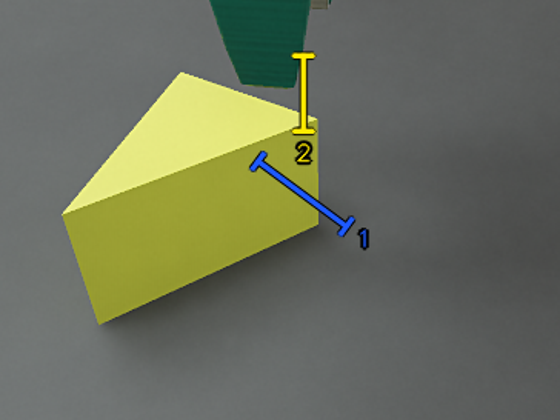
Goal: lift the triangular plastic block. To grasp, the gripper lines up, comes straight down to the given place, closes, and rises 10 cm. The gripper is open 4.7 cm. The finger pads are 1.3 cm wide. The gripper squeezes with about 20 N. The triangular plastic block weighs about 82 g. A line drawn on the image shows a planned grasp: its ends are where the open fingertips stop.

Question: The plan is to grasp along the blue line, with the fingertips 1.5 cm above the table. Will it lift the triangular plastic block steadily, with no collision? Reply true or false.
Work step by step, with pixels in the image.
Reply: Open fingertips: [258, 161] and [346, 226]
Way in: a finger hits the triangular plastic block at [235, 98].
Answer: false
